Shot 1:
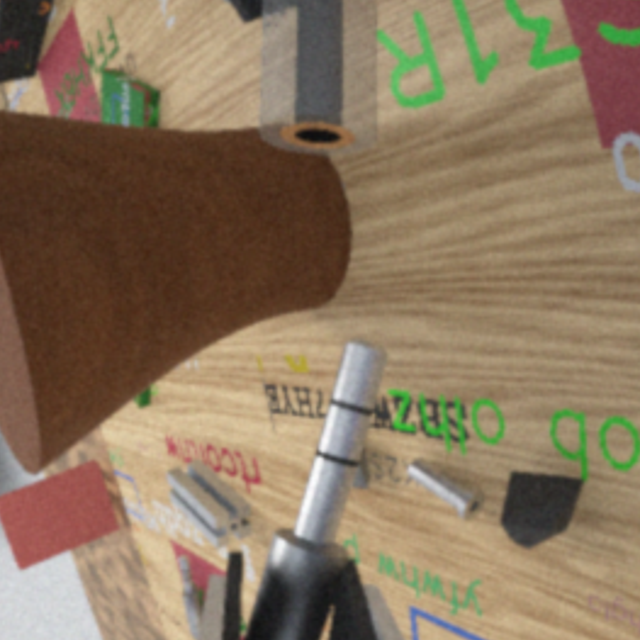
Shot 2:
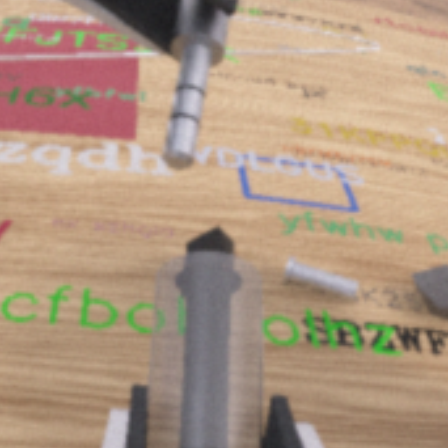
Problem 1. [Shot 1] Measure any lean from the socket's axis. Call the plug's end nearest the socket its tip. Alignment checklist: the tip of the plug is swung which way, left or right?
right
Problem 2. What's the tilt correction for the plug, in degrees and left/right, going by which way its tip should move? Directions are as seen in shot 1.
11° left
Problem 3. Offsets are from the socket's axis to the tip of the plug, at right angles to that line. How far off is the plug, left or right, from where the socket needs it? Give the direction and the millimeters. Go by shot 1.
8.6 mm right
